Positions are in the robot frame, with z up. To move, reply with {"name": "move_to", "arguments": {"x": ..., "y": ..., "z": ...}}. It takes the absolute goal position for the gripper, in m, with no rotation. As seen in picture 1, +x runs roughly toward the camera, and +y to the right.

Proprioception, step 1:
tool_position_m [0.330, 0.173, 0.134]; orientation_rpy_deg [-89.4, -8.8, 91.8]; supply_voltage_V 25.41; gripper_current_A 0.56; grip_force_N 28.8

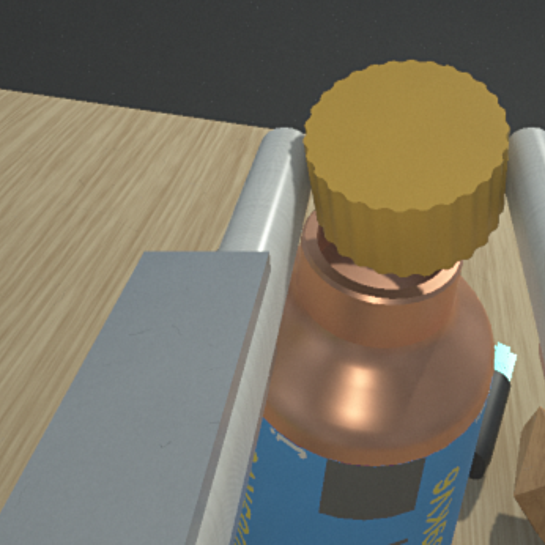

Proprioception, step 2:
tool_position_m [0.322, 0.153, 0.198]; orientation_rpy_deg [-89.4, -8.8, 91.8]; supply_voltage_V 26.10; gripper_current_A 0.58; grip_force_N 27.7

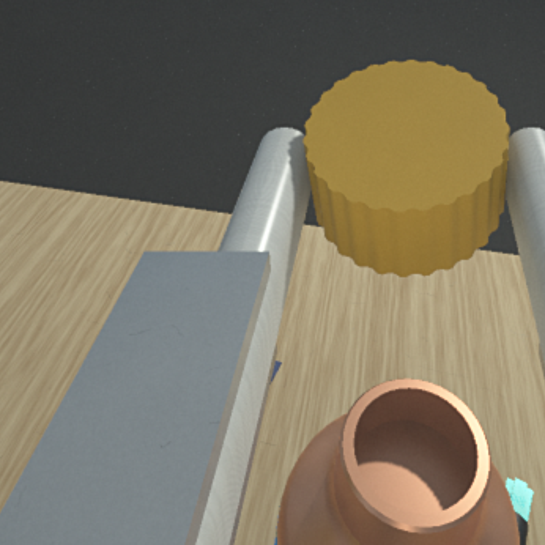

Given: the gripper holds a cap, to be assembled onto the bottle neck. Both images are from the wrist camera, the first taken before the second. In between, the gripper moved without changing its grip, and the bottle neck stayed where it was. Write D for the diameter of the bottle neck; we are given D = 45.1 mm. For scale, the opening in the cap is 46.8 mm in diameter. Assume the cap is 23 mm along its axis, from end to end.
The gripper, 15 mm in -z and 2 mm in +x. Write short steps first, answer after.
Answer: Now at [0.322, 0.153, 0.198]
Move by [0.002, 0.000, -0.015]
x: 0.322 + 0.002 = 0.324
y: 0.153 + 0.000 = 0.153
z: 0.198 - 0.015 = 0.183
=> {"name": "move_to", "arguments": {"x": 0.324, "y": 0.153, "z": 0.183}}
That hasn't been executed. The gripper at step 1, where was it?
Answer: [0.330, 0.173, 0.134]
